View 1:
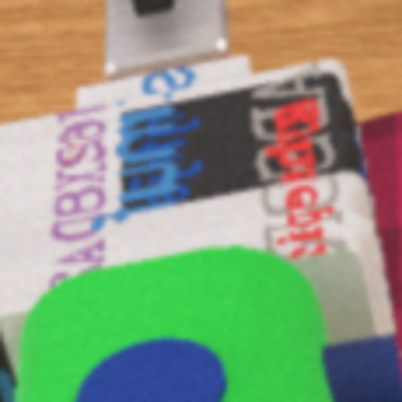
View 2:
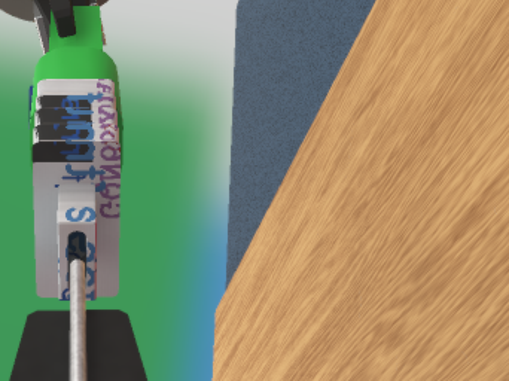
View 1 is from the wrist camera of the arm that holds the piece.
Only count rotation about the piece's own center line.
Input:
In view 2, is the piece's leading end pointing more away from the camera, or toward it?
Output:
Toward
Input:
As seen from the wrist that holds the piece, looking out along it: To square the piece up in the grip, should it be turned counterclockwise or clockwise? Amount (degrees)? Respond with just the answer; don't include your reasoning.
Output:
Clockwise, 11.8°
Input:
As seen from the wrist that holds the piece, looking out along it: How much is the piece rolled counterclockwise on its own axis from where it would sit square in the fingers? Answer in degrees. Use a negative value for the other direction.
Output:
11.8
